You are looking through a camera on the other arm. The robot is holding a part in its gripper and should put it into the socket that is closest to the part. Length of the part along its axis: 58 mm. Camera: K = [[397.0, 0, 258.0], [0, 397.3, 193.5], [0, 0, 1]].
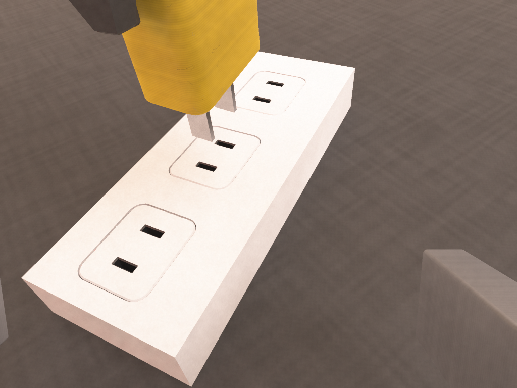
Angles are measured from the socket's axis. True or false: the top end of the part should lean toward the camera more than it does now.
False
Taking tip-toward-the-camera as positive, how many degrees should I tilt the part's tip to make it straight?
6 degrees
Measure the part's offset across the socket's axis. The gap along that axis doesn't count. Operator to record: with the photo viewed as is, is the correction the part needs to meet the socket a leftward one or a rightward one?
Leftward
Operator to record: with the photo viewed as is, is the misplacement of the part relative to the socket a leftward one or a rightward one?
Rightward
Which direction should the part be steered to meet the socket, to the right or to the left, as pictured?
It should be steered to the left.
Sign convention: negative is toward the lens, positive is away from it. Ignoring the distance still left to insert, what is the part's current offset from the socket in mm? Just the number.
-15
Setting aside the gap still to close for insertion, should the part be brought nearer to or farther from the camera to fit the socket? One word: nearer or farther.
farther
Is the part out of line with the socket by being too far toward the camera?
Yes
